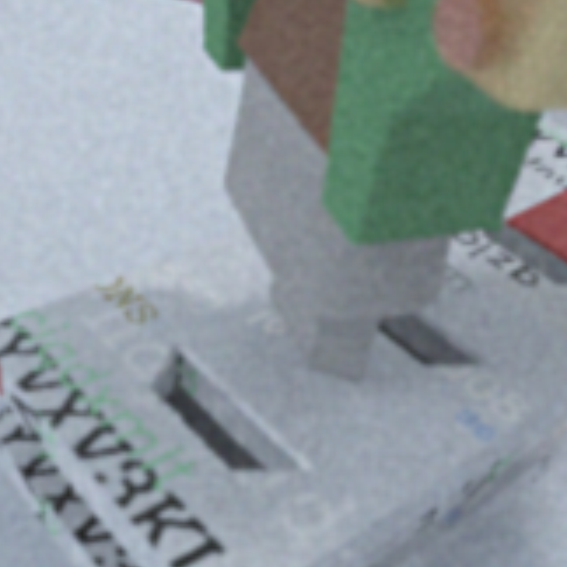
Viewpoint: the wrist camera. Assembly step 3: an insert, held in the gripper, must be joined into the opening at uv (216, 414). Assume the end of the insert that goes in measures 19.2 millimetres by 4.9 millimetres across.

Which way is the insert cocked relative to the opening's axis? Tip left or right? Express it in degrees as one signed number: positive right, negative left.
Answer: -1

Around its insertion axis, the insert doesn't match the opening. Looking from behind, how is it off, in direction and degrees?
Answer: Clockwise by 21°

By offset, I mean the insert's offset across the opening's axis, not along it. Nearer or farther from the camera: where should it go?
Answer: nearer
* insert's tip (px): (307, 329)
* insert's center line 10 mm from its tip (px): (322, 256)
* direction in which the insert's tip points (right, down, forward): [-0.01, 0.79, 0.62]

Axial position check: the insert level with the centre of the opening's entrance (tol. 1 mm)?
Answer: no
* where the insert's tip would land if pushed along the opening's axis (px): (303, 350)
